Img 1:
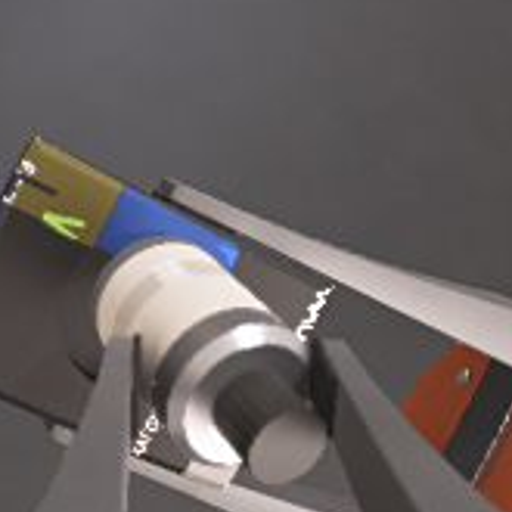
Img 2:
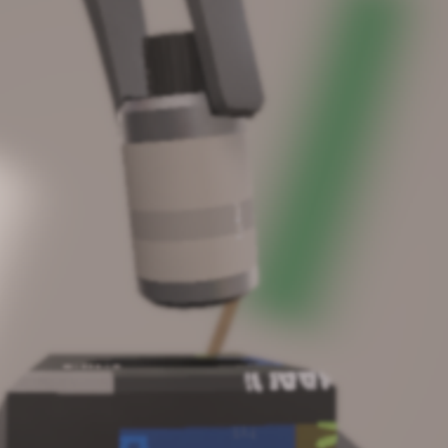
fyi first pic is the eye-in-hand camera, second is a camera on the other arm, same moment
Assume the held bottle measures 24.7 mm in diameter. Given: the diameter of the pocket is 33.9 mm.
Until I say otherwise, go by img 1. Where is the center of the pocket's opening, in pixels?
(144, 315)
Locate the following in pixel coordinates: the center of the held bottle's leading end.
(151, 294)
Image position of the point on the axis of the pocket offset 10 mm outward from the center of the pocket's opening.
(153, 327)
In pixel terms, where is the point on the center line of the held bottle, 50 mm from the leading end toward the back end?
(281, 441)
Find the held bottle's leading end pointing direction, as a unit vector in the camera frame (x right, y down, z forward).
[-0.38, -0.29, 0.88]
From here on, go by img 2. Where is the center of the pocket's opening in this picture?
(172, 362)
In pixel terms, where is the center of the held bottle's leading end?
(198, 294)
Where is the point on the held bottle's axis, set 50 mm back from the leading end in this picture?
(173, 44)
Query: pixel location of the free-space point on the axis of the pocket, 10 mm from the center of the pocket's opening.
(171, 311)
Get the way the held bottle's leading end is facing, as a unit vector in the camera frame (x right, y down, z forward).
[0.12, 0.97, 0.20]
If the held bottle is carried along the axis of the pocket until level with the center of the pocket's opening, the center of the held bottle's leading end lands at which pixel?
(198, 360)
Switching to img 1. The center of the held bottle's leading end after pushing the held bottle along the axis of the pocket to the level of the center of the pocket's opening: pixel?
(139, 280)
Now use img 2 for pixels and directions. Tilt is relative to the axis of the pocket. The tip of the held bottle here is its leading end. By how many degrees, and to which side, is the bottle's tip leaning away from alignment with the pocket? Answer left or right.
5 degrees, right
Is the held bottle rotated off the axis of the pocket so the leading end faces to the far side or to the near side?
far side
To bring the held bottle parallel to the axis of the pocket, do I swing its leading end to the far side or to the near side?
near side
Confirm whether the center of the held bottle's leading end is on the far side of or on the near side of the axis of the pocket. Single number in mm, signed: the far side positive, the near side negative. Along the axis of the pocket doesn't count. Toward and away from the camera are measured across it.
5
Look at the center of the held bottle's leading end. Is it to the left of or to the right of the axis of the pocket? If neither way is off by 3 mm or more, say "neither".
right
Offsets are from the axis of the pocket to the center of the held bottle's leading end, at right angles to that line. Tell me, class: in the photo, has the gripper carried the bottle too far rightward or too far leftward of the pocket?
It has carried it too far rightward.
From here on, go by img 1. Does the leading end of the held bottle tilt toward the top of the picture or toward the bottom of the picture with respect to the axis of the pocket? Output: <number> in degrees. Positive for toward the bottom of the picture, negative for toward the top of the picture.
-14
